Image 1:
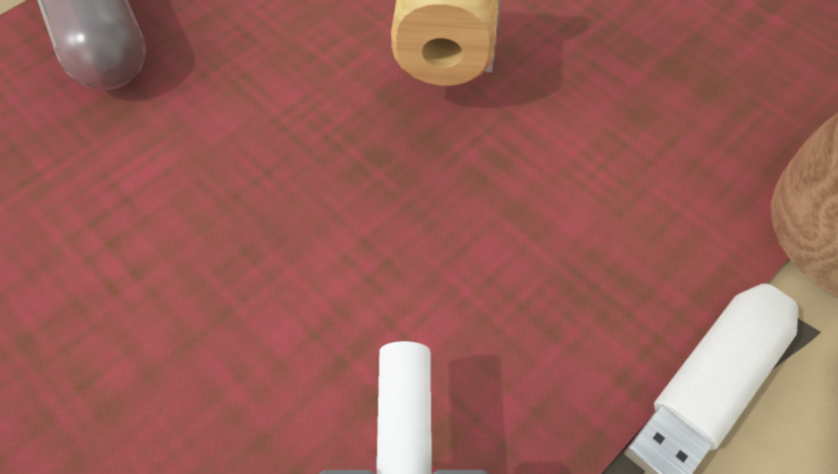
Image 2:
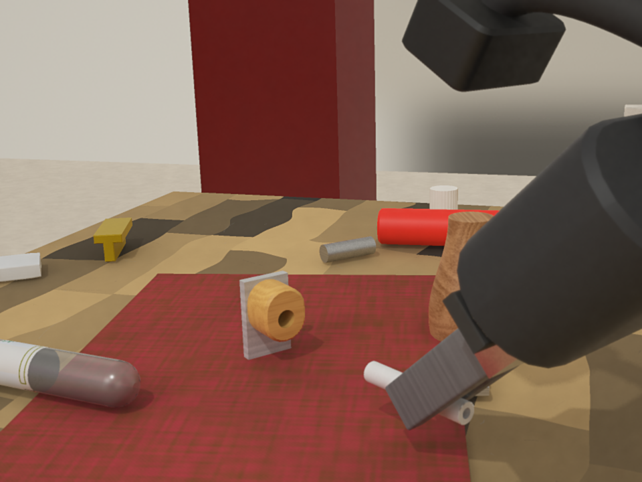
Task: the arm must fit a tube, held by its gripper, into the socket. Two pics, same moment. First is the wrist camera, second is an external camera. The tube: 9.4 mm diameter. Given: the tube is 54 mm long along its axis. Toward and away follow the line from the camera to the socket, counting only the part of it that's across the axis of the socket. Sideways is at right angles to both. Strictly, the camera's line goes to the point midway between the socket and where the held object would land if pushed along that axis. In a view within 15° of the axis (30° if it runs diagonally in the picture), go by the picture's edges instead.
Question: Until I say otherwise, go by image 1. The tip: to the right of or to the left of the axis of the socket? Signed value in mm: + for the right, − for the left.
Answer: -0.3

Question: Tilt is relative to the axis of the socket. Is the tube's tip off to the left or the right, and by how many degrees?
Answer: The left, 6°

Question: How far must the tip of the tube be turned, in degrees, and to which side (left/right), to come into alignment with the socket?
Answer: 6 degrees, right

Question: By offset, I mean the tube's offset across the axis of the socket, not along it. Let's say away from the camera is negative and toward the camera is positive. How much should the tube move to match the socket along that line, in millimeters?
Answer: +2.0 mm

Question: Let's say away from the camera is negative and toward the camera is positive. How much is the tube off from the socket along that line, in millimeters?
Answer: -2.0 mm

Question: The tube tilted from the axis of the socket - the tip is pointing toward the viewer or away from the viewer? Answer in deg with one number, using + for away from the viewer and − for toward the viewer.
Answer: 1
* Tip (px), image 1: (404, 351)
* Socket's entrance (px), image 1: (442, 53)
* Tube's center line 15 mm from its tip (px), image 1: (404, 431)
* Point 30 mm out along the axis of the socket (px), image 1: (430, 155)
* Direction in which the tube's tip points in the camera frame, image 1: [0.00, -0.86, 0.51]
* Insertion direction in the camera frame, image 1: [0.11, -0.86, 0.50]
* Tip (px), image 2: (371, 371)
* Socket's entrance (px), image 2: (286, 319)
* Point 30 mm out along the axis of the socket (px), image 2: (318, 336)
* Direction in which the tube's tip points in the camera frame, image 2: [-0.63, -0.18, 0.76]
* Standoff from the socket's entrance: 74.1 mm
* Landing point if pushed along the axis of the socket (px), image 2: (285, 322)
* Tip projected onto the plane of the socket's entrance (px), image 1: (440, 59)

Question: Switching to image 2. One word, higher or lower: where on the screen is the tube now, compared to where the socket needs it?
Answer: lower

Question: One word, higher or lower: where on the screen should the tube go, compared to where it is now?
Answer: higher
